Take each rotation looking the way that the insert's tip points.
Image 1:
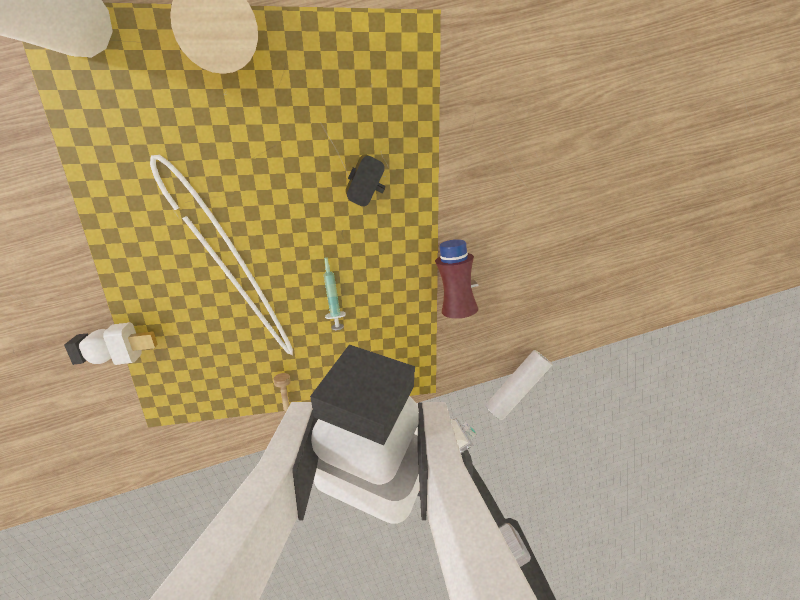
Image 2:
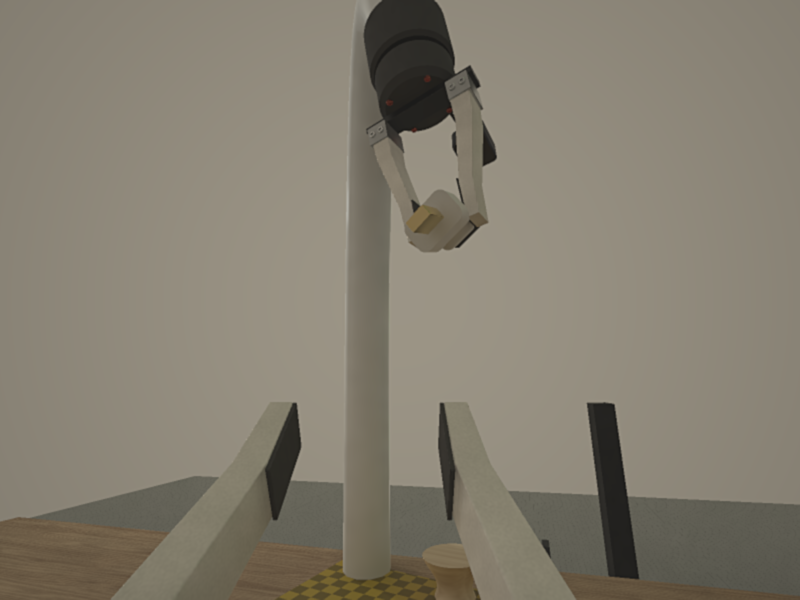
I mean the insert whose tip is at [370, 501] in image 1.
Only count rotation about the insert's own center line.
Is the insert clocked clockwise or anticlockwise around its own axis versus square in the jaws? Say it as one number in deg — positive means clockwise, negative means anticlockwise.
+23
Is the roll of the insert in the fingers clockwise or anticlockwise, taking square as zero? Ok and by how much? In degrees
clockwise, 23°
